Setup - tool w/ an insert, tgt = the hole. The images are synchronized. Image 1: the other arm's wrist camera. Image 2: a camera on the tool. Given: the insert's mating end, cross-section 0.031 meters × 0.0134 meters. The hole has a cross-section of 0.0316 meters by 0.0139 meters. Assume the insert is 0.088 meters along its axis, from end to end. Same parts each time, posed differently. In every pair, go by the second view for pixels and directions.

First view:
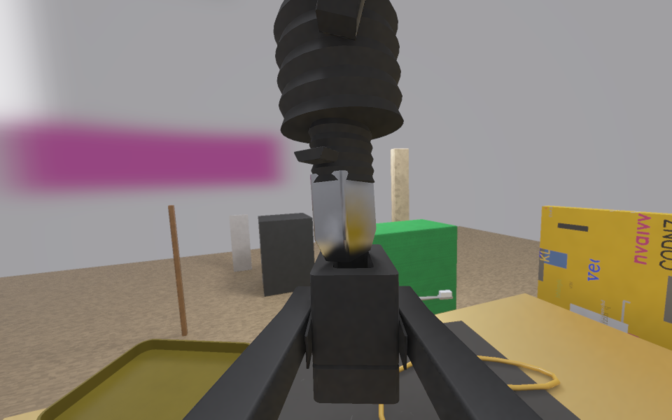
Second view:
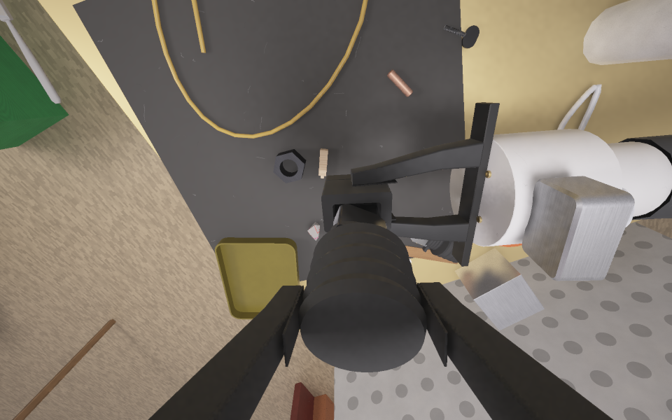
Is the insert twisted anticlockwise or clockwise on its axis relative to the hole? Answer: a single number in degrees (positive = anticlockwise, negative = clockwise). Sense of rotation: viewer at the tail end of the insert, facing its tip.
-24.7
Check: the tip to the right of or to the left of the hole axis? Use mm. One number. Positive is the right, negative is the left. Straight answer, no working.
1.7
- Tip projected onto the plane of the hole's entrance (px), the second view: [359, 214]

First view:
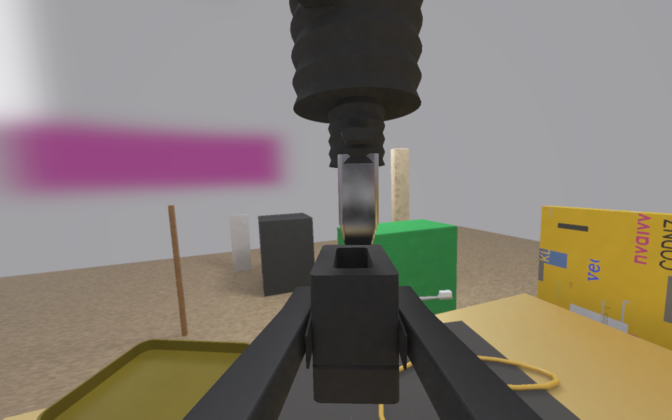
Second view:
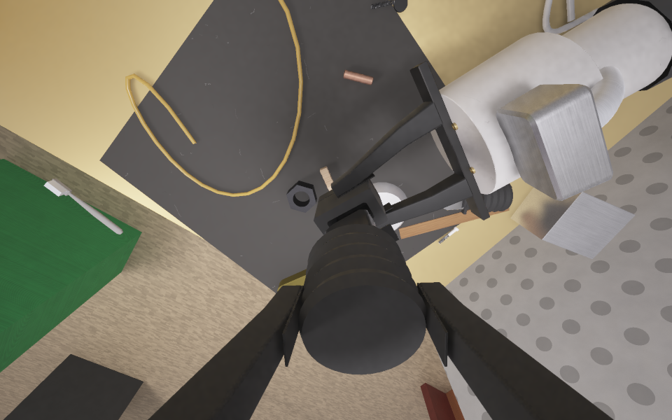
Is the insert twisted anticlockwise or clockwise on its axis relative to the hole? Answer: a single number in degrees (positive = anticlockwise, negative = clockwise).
-0.1
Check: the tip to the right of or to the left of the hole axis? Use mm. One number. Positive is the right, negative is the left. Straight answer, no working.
-0.9
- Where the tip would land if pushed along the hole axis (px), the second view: [349, 217]

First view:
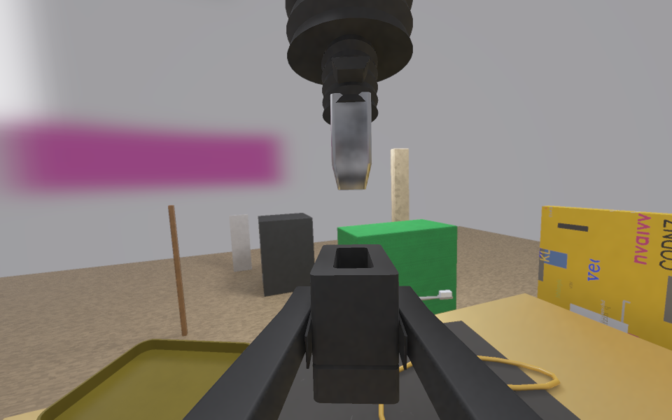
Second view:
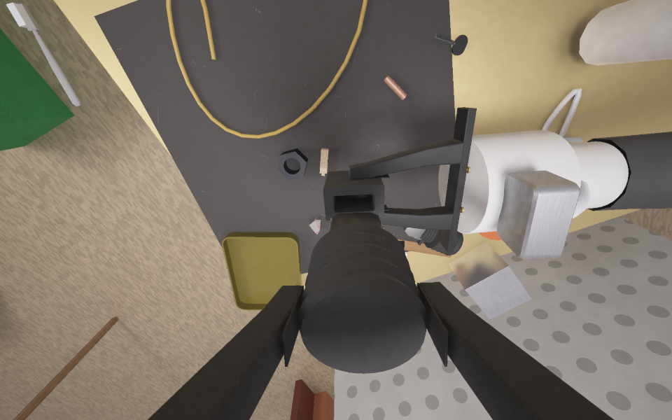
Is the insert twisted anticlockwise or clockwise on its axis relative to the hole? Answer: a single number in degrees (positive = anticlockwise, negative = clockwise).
0.0
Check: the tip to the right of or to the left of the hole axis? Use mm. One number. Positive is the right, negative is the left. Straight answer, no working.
0.0
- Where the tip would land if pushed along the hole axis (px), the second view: [354, 203]

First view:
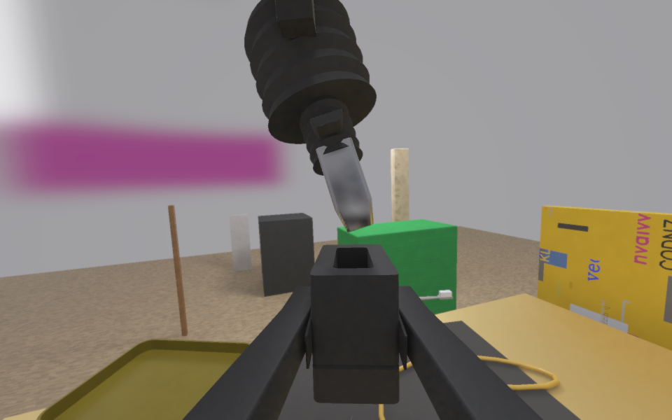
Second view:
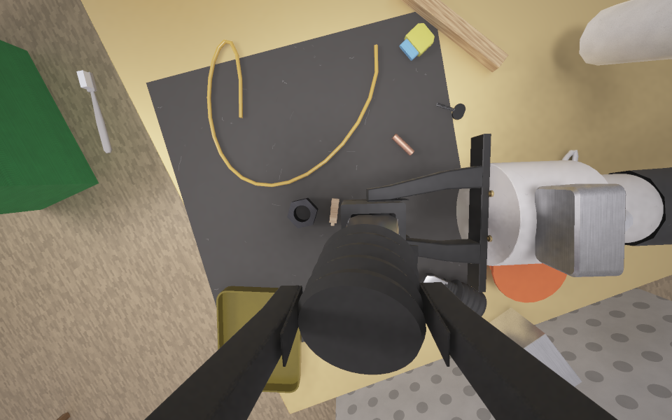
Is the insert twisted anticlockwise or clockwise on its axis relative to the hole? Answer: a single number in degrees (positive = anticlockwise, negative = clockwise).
0.7
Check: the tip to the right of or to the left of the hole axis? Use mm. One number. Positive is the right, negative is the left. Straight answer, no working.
-0.4
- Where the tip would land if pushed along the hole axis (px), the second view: [372, 219]

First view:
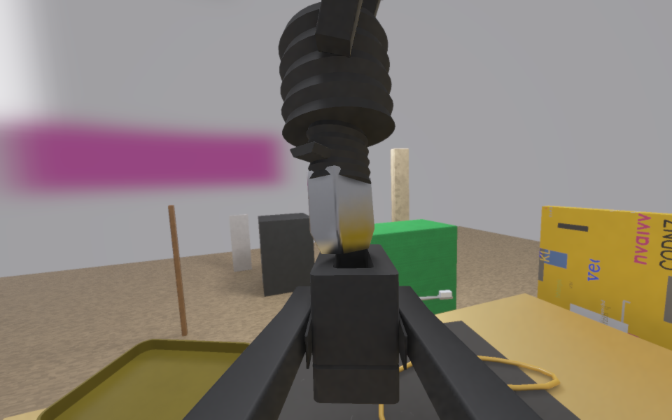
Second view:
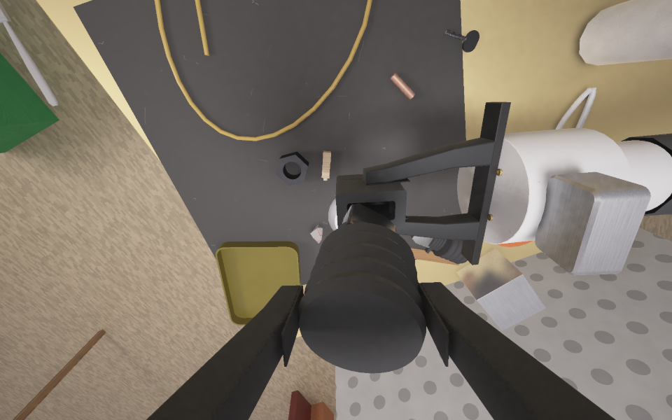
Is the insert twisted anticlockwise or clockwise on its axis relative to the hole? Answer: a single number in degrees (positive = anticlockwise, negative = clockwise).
-29.7
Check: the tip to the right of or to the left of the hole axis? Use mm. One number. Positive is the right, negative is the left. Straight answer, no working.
-1.5
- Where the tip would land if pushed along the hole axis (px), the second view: [369, 215]
